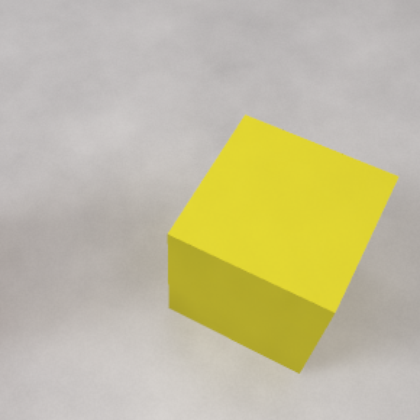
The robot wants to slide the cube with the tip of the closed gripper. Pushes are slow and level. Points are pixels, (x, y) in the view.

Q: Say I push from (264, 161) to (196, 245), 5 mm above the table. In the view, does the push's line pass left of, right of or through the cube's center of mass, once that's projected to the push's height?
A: Left of it

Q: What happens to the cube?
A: It slides, and turns counterclockwise by about 35° (seen from above).
